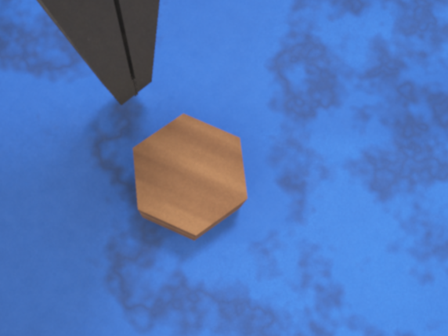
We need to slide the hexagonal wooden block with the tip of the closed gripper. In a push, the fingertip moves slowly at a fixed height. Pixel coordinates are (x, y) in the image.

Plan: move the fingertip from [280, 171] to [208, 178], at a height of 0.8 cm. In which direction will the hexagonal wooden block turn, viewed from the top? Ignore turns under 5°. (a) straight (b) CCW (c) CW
a
